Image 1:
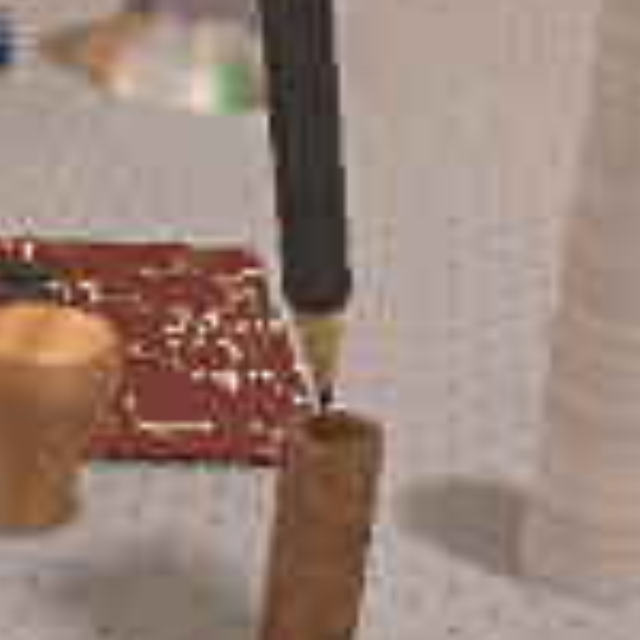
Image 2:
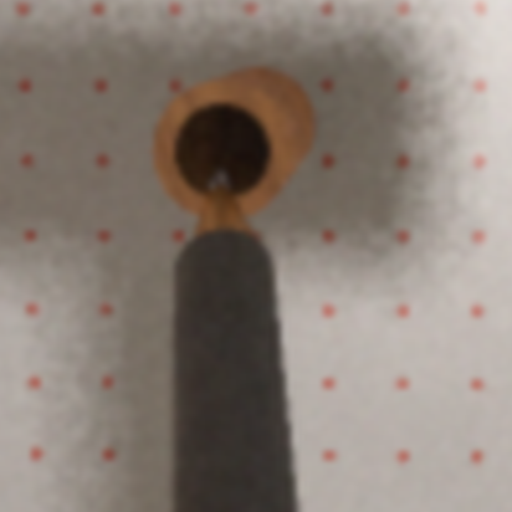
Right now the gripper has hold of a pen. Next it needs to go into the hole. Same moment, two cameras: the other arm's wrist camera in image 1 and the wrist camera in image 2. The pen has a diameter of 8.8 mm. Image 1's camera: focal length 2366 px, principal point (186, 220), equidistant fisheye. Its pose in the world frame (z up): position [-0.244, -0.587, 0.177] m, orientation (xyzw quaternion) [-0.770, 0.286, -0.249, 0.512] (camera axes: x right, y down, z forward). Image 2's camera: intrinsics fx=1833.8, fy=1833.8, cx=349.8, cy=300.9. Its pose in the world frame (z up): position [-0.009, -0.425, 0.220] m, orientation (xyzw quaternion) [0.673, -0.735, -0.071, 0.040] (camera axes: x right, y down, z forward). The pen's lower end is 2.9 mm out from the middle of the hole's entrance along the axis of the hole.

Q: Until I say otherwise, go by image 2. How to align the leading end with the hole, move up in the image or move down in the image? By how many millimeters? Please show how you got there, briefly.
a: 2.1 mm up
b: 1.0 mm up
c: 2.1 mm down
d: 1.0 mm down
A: Leading end at (219, 175), hole at (222, 151)
Gap along the axis ≈ 2.9 mm
Pushed straight in, it lands at (223, 172)
Its miss has a component of 21.1 px down in the image
Scale that way ≈ 10.25 px/mm
Offset = 21.1 / 10.25 = 2.1 mm
Final answer: a
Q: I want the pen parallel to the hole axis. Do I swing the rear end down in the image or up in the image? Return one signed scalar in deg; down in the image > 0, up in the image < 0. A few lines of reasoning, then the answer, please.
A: Leading end at (219, 175)
50 mm back along its center line: (232, 458)
If it were straight, that would be at (142, 241)
The difference has a component of 224.2 px down in the image
At about 13.93 px/mm, that's 224.2 / 13.93 = 16.1 mm
Its rear end leans asin(16.1 / 50) = 19° that way, so its leading end points up in the image
Final answer: -19
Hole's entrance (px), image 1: (334, 430)
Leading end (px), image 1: (326, 414)
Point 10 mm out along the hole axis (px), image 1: (343, 362)
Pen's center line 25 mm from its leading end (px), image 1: (315, 268)
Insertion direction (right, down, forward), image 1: [-0.09, 0.93, 0.35]
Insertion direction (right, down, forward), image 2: [0.04, -0.16, 0.99]
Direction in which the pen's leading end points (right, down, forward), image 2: [-0.08, -0.47, 0.88]
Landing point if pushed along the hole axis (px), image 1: (323, 434)
